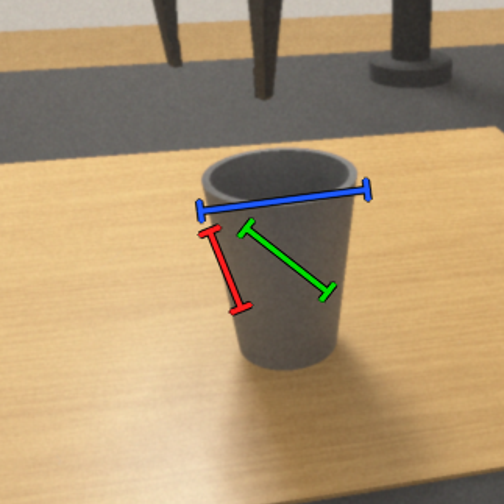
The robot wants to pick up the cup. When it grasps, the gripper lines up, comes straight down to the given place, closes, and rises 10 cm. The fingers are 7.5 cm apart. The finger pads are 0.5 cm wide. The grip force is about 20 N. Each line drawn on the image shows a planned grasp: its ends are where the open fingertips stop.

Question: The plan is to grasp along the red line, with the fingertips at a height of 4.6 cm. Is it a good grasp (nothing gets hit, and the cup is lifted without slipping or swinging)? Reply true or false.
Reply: false
